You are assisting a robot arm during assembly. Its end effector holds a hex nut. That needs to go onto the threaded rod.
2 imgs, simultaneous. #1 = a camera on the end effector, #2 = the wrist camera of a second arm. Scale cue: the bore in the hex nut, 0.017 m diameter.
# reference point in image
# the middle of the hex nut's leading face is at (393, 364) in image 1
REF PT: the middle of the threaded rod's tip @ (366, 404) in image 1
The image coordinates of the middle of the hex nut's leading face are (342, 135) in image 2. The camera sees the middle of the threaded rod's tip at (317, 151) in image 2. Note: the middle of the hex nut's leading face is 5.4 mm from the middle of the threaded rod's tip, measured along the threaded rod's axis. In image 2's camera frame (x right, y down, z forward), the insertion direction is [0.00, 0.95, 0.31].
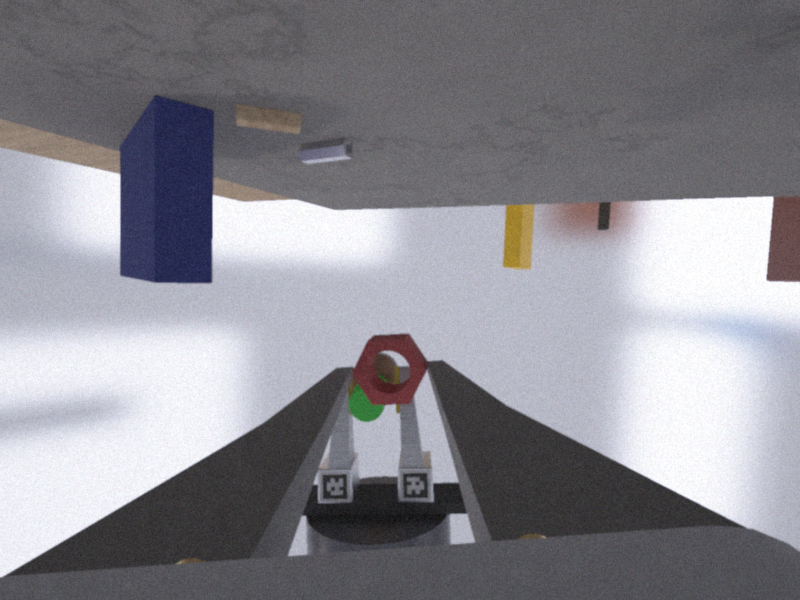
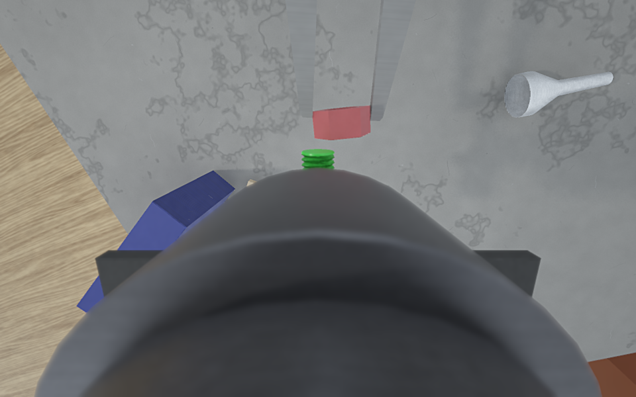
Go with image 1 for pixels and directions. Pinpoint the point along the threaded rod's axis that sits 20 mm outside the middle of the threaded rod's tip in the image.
(360, 420)
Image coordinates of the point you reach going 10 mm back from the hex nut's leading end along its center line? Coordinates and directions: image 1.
(390, 370)
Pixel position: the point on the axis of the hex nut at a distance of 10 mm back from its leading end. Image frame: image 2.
(341, 115)
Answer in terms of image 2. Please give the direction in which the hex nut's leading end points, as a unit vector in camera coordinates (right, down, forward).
[0.10, 0.93, 0.35]
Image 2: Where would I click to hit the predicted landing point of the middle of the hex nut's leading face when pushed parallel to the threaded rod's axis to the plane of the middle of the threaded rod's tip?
(342, 146)
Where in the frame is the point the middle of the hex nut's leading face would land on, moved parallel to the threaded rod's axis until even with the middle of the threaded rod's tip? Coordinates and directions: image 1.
(394, 361)
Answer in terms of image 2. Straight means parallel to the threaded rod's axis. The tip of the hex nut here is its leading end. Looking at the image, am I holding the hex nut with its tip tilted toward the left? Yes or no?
No
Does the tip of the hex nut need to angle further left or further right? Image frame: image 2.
Further left
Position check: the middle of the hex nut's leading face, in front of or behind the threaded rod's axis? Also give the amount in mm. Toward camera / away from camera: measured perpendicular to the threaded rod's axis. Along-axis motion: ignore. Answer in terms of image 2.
Behind, 19.2 mm
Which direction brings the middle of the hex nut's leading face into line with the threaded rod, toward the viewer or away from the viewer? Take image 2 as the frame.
Toward
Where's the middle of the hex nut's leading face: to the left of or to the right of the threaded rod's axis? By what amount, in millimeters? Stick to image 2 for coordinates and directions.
Right, 12.0 mm
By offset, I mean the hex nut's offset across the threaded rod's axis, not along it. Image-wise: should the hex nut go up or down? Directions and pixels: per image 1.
Down
